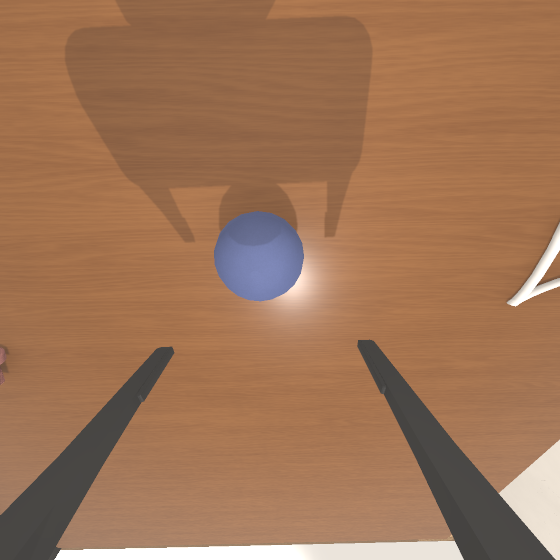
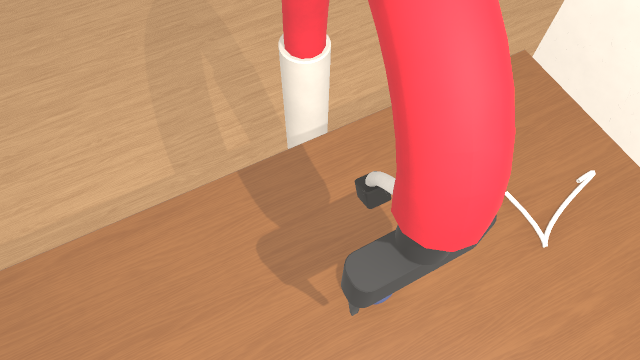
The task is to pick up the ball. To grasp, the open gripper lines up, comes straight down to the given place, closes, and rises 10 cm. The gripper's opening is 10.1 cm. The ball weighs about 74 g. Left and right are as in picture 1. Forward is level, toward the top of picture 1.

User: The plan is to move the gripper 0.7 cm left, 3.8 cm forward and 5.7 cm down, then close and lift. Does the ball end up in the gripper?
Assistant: Yes.

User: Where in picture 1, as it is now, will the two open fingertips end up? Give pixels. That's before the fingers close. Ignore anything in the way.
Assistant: [189, 251] and [327, 246]

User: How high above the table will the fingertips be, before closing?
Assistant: 2.4 cm
